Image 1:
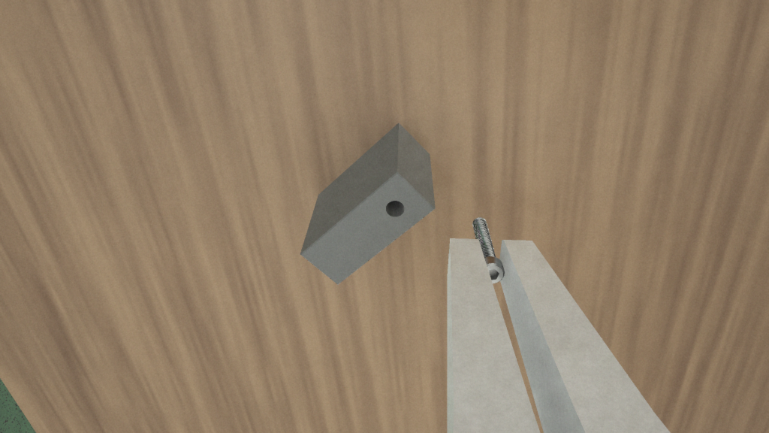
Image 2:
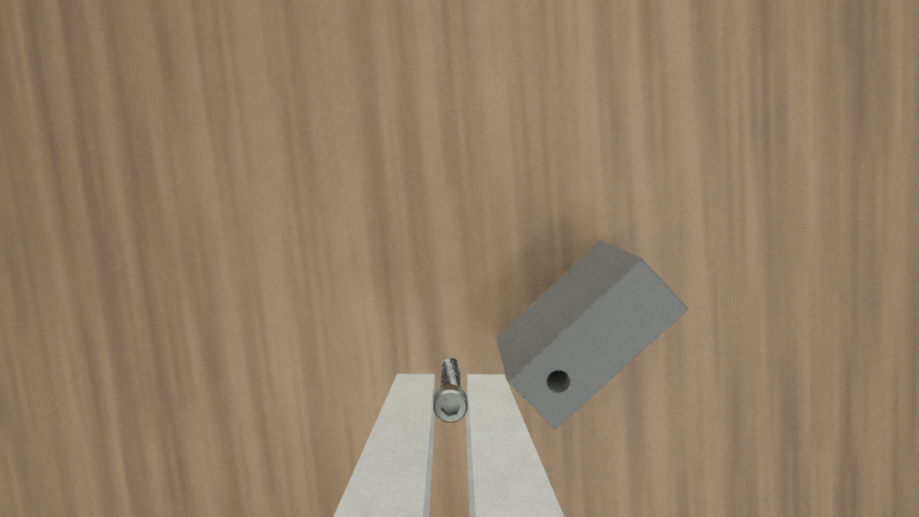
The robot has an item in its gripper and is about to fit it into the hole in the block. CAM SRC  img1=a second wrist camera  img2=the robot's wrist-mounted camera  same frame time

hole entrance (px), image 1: (395,208)
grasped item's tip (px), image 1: (479,223)
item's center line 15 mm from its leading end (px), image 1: (486,253)
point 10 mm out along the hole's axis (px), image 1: (394,227)
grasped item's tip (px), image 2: (450,366)
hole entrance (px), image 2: (558,381)
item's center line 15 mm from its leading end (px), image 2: (450,390)
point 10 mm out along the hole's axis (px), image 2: (566,397)
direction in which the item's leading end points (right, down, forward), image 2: [-0.01, -0.14, 0.99]
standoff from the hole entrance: 0.6 mm
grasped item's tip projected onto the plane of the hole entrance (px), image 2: (450,365)
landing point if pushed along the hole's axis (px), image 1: (479,221)
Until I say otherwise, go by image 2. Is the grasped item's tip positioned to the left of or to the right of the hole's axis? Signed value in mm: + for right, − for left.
-21.8
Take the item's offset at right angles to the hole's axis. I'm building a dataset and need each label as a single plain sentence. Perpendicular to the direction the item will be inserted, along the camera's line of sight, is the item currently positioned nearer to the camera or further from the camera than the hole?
It is positioned nearer to the camera.
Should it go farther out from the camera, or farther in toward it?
Farther out from the camera, 9.6 mm.
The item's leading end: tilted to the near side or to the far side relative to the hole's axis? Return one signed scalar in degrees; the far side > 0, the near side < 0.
0
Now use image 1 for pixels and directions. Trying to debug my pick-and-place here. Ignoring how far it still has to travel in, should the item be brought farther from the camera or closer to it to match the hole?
Closer
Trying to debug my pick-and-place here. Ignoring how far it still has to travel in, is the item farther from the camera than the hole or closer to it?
Farther
